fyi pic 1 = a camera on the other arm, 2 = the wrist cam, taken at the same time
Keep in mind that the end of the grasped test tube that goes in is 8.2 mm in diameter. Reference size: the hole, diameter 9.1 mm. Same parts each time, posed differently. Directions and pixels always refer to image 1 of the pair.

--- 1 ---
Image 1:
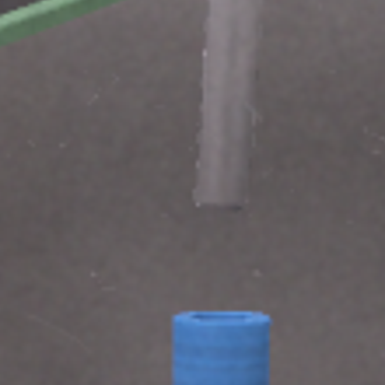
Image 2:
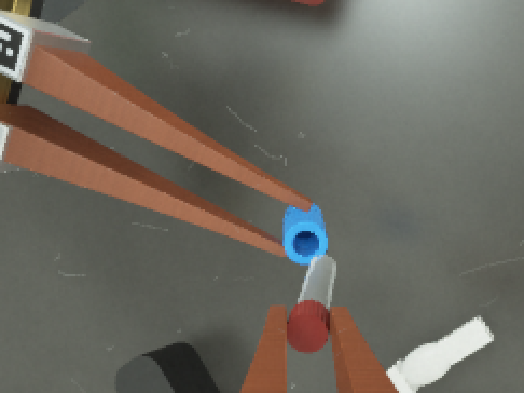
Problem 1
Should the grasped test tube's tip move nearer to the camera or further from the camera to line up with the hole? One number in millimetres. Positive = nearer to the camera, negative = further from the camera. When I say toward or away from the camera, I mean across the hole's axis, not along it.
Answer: +5.2
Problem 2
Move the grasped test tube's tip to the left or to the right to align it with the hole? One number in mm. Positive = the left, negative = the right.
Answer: -0.2
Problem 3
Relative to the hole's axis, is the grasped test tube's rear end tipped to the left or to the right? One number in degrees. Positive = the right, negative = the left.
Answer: +4
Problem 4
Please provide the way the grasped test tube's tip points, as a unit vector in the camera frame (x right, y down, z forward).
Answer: [-0.06, 0.95, 0.30]

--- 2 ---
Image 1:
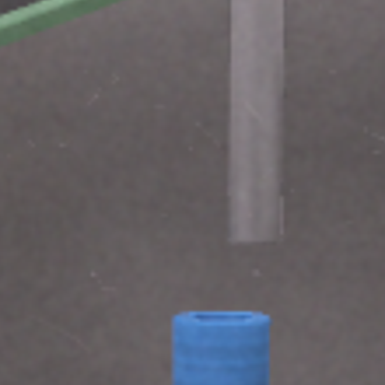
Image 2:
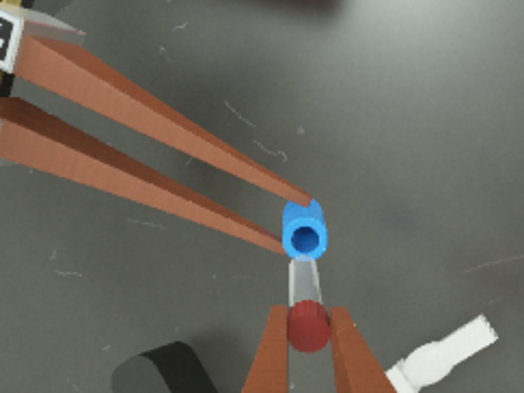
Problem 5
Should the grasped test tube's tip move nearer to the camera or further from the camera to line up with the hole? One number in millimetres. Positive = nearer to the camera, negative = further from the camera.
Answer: +1.4
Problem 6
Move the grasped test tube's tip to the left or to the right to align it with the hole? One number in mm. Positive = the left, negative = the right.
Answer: +4.9
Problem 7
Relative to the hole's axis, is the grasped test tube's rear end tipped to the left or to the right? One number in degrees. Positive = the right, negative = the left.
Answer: 0
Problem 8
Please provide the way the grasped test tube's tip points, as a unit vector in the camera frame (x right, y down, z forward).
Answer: [0.00, 0.98, 0.18]

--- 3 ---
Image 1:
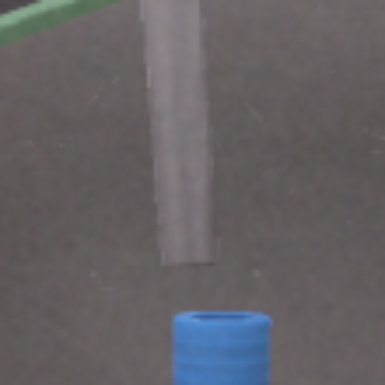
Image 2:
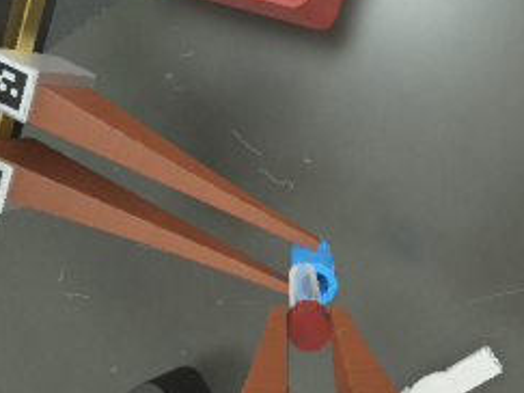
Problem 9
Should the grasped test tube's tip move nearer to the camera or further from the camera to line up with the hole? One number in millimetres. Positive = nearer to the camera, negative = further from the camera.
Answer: -7.0
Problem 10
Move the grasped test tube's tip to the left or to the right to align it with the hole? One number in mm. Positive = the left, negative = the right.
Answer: -4.6
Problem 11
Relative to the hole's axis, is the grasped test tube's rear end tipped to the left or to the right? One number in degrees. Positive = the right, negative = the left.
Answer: -4
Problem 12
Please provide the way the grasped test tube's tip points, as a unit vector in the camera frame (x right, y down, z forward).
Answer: [0.07, 0.98, 0.21]
